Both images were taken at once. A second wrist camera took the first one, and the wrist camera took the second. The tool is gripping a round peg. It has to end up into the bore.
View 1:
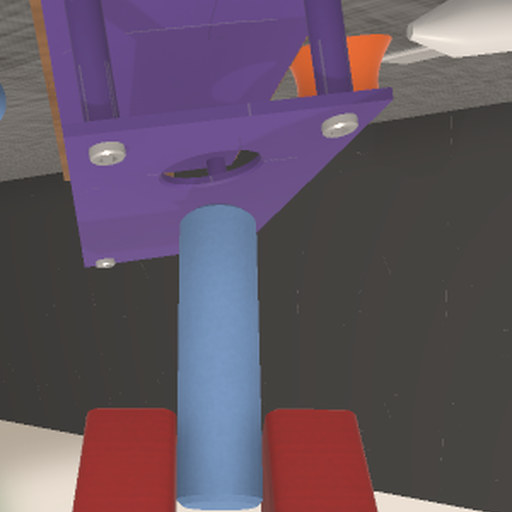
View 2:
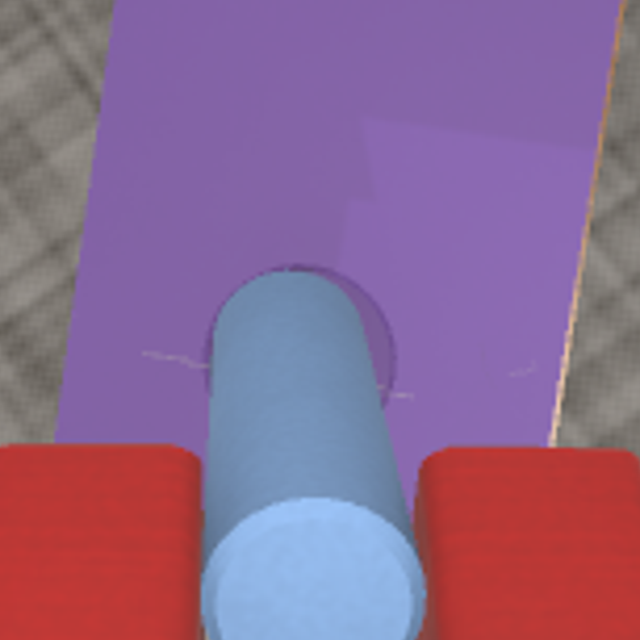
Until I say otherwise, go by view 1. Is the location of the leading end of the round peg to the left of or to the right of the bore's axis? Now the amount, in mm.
0.3 mm left

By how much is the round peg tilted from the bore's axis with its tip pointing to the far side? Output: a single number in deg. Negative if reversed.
20

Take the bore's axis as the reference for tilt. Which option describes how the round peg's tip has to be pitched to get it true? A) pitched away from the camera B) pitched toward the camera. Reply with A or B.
B

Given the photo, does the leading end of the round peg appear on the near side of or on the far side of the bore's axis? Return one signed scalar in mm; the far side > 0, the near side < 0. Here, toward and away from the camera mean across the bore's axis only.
1.7

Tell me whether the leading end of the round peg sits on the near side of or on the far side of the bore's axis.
far side

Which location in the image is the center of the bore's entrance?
(211, 170)

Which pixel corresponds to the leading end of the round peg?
(217, 222)

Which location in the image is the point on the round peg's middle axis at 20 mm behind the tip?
(218, 334)

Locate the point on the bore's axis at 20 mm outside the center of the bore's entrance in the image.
(229, 292)

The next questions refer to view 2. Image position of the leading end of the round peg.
(288, 340)

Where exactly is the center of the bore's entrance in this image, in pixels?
(298, 361)

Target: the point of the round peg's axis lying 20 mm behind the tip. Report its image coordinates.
(296, 428)

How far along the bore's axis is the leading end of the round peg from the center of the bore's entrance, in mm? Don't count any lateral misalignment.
8.1 mm

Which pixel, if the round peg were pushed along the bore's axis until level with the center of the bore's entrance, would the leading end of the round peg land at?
(299, 342)

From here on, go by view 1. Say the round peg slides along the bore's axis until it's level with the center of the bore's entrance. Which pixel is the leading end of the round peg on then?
(210, 174)

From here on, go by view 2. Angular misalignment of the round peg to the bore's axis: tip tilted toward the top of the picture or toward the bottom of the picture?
up

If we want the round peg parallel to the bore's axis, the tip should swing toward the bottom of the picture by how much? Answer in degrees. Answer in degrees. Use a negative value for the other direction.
20
